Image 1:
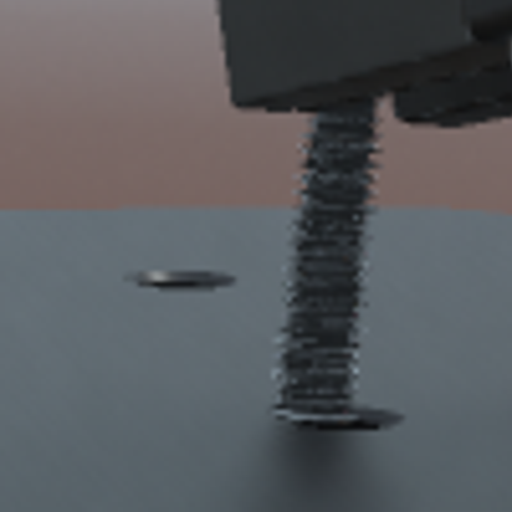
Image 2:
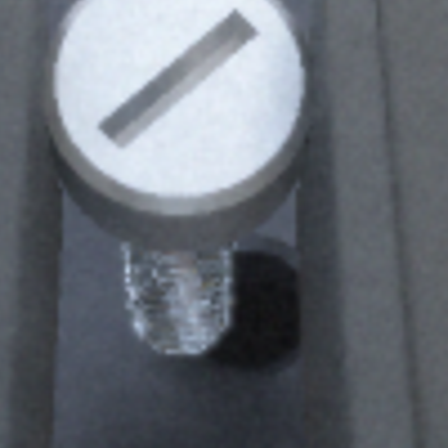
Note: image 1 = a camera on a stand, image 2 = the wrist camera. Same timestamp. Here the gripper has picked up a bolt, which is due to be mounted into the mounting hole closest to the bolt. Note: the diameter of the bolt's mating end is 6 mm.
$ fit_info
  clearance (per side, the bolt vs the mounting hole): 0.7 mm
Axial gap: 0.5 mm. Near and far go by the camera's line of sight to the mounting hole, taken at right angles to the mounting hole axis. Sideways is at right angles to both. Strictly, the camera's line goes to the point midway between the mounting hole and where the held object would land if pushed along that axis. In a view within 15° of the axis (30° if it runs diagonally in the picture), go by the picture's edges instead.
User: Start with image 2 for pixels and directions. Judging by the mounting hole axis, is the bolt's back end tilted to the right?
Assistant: yes

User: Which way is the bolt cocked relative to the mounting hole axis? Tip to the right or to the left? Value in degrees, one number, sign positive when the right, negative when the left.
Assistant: -7

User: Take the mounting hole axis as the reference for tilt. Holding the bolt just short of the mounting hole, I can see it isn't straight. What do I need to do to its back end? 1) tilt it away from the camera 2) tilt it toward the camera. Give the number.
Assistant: 1

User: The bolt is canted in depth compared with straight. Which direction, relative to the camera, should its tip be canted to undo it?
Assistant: Toward the camera
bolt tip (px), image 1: (311, 418)
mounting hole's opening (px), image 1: (340, 418)
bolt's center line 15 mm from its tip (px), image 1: (336, 189)
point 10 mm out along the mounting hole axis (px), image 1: (343, 268)
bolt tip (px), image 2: (179, 307)
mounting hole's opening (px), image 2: (247, 305)
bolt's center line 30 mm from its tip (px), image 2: (179, 124)
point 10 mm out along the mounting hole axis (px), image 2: (226, 253)
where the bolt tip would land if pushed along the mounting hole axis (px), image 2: (180, 310)
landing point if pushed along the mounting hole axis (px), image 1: (310, 426)
